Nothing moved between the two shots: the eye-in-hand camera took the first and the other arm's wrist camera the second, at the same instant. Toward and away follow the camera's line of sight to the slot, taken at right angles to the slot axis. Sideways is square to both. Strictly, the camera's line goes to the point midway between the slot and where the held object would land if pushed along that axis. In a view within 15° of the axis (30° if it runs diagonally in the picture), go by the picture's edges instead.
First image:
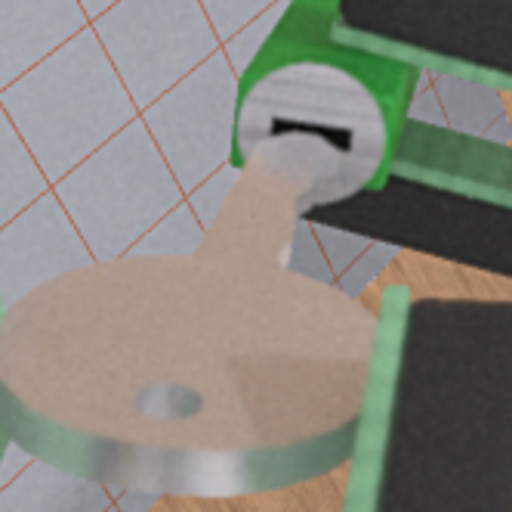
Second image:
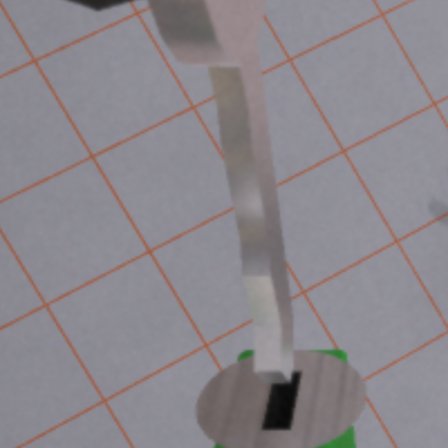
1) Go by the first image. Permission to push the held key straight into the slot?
Yes. It's lined up and straight, so push it straight in.
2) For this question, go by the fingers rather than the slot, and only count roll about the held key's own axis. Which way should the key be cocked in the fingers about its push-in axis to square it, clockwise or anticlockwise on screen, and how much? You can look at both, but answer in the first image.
anticlockwise, 7.2°
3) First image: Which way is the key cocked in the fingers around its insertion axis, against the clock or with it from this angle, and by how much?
With the clock, 7.2°
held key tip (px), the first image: x=305, y=144
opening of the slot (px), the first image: x=311, y=134
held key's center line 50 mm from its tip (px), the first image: x=147, y=461
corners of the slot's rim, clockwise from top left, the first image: x=271, y=116, x=353, y=129, x=350, y=152, x=269, y=139
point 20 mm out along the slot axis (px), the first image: x=266, y=226
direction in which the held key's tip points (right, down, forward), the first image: [0.00, -0.28, 0.96]
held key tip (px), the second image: x=278, y=374
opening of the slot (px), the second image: x=282, y=400
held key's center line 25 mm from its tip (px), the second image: x=235, y=70
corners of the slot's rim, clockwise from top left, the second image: x=274, y=371, x=302, y=371, x=291, y=430, x=261, y=430
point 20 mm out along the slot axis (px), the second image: x=250, y=174
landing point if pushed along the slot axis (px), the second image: x=282, y=399
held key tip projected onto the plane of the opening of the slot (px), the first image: x=310, y=134
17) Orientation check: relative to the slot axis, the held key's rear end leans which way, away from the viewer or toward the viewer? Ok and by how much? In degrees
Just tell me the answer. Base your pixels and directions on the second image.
away, 0.2°
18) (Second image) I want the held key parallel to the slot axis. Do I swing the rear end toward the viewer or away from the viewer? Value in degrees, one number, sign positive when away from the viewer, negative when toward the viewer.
-0.2
